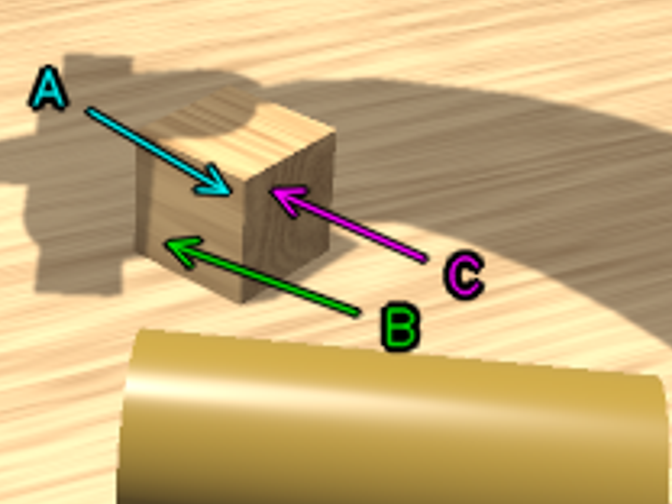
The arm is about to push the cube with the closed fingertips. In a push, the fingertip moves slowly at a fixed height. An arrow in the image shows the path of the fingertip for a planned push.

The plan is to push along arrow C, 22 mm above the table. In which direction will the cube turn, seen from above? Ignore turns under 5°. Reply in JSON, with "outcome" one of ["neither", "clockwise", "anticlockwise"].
{"outcome": "neither"}
